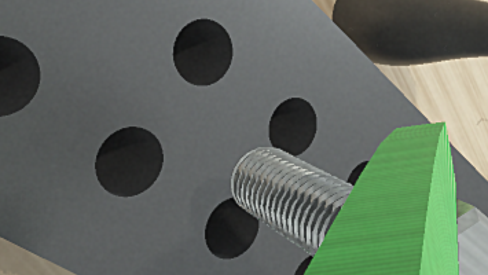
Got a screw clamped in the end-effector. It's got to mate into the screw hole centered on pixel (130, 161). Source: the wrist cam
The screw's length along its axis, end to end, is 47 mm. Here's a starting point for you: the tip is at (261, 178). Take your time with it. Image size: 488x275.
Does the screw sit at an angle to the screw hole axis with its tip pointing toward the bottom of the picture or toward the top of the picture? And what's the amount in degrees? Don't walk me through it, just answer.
Up, 6.4°
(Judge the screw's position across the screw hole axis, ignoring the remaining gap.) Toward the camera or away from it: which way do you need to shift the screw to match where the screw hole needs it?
Toward
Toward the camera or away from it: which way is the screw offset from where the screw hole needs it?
Away
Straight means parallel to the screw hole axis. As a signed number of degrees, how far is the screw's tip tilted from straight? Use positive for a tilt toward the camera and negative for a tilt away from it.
-8.8°
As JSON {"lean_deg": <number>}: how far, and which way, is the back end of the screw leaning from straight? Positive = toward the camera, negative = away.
{"lean_deg": 8.8}
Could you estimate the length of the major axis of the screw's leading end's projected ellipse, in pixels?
68 px
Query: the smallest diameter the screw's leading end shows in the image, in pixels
58 px
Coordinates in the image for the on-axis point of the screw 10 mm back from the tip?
(293, 197)
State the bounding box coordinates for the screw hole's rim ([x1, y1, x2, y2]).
[95, 126, 163, 196]
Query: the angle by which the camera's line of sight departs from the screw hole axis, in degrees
29.4°
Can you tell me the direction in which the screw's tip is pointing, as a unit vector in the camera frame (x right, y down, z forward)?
[-0.61, -0.18, 0.78]
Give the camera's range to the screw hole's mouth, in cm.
13.2 cm
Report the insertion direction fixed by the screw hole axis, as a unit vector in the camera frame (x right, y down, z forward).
[-0.74, -0.13, 0.66]
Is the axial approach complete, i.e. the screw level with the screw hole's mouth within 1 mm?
No
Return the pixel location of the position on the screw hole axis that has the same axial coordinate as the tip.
(205, 188)
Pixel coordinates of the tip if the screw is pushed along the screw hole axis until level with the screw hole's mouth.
(184, 154)
